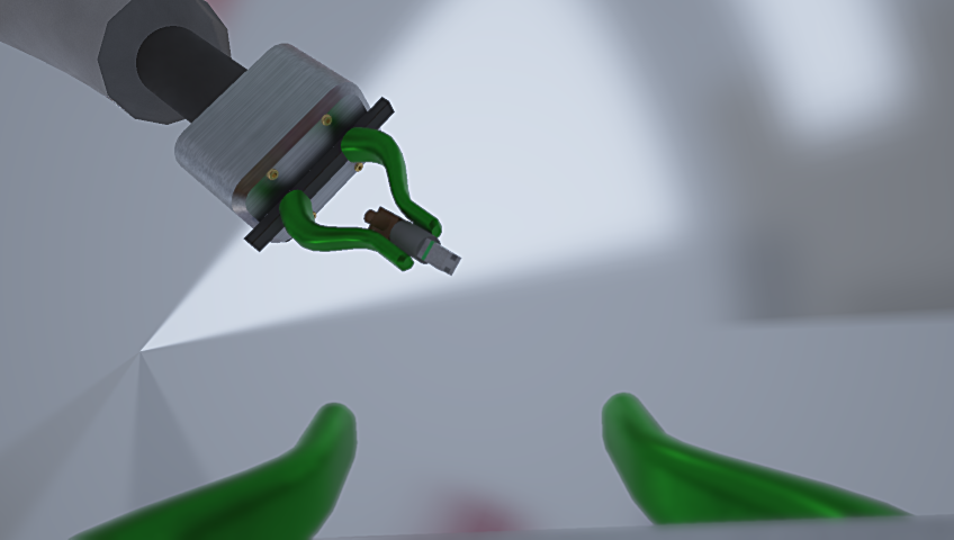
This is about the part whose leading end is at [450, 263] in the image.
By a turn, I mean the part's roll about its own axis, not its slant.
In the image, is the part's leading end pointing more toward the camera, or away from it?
Toward
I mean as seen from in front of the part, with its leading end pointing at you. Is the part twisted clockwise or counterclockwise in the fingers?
Counterclockwise
